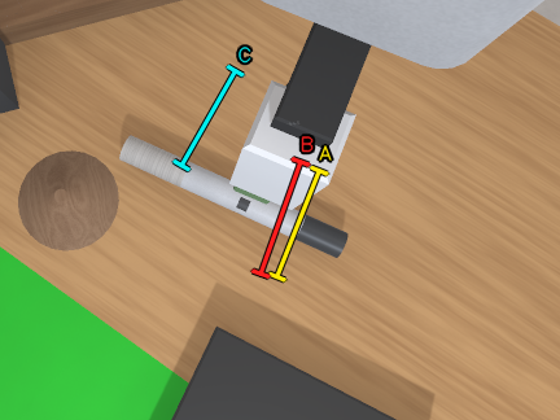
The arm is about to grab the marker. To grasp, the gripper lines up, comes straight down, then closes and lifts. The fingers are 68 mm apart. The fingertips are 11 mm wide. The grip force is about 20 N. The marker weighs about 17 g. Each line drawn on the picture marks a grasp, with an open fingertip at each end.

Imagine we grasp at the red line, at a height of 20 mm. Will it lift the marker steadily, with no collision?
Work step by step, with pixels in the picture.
Open fingertips: (260, 273) and (300, 161)
Way in: clear.
Between the pads: nothing. They close 4 mm short of it.
Answer: No.
